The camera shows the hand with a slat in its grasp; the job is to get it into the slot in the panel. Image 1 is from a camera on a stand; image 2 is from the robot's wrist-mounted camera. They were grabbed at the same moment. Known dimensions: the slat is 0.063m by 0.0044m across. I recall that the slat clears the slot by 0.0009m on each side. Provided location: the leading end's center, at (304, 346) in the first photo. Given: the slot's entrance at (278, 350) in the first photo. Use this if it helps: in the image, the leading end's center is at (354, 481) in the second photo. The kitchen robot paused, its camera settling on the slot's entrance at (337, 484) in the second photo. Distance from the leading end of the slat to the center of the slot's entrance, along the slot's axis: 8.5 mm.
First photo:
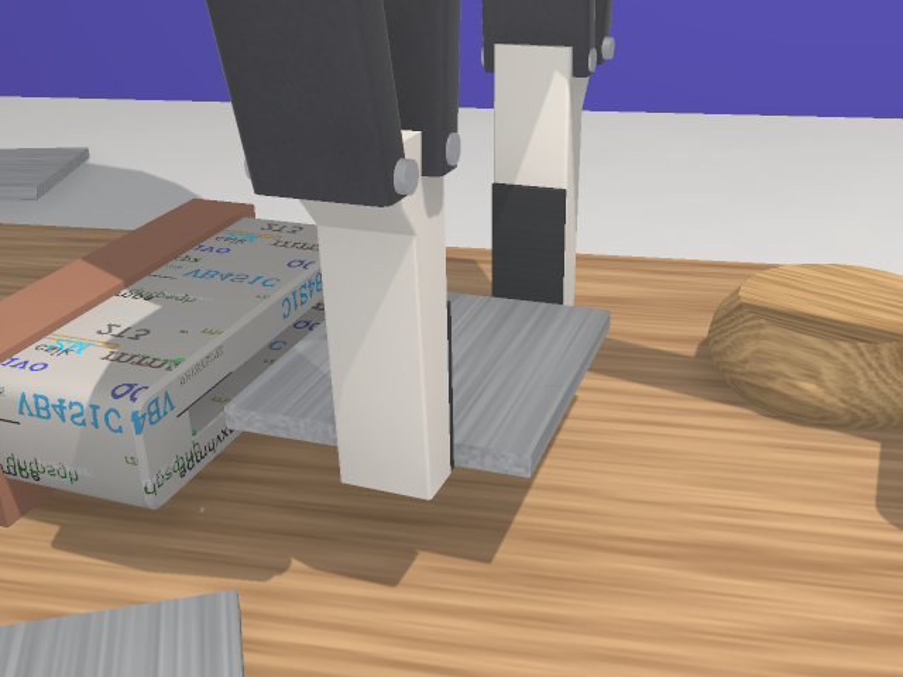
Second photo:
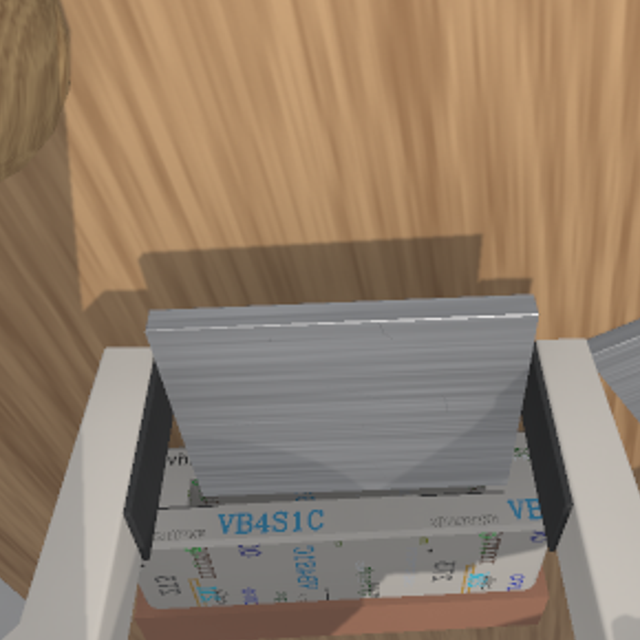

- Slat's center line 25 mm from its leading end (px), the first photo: (420, 362)
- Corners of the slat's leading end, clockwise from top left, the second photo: (205, 477), (503, 465), (507, 485), (203, 496)

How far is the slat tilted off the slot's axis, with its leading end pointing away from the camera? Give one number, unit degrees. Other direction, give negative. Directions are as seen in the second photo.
0.0
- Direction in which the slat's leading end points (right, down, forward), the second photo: [0.04, 0.74, 0.67]
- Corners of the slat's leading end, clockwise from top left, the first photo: (222, 406), (366, 283), (367, 300), (225, 428)
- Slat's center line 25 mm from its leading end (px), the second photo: (349, 416)

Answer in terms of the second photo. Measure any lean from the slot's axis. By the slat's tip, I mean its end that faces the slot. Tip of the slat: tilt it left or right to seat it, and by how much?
Left by 1.6°

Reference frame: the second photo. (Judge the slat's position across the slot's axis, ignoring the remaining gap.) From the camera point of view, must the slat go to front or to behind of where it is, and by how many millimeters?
To behind, 3.8 mm

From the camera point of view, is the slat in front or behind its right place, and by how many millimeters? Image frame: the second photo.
In front, 3.8 mm
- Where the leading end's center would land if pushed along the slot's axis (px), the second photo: (355, 500)
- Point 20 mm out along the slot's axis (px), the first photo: (365, 363)
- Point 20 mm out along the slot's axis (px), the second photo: (334, 436)
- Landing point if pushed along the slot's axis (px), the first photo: (267, 341)
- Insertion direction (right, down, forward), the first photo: [-0.93, -0.13, 0.33]

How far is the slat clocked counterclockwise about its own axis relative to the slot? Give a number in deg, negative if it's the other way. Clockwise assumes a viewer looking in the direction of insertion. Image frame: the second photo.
-1.4

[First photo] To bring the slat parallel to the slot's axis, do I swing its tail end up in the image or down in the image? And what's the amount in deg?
0.8° down
